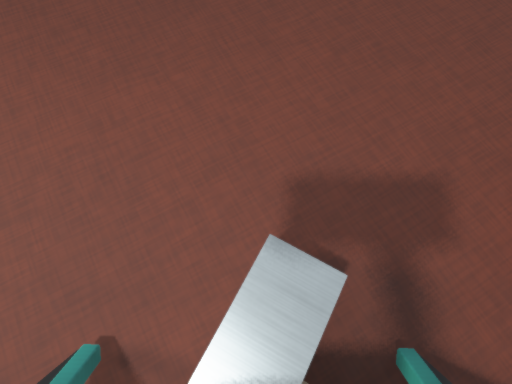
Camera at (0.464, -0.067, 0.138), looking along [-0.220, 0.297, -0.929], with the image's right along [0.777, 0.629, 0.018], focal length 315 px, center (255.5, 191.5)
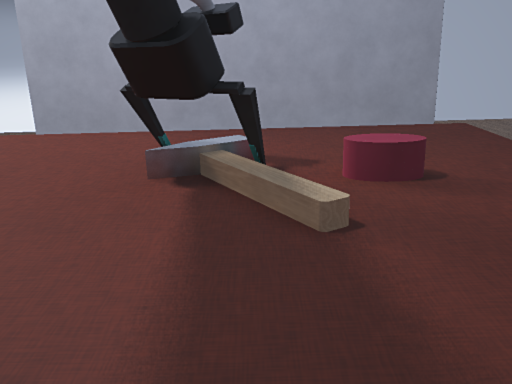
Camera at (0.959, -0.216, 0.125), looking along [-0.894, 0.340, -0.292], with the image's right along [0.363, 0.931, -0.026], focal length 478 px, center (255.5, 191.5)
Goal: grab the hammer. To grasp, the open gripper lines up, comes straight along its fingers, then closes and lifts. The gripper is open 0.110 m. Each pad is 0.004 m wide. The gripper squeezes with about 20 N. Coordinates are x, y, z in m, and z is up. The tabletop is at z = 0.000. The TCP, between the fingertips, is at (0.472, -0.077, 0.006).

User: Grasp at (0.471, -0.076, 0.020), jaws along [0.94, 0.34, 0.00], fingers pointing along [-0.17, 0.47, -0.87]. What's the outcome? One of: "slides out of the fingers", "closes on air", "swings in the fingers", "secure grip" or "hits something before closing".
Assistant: secure grip

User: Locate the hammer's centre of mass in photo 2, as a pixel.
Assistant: (213, 157)
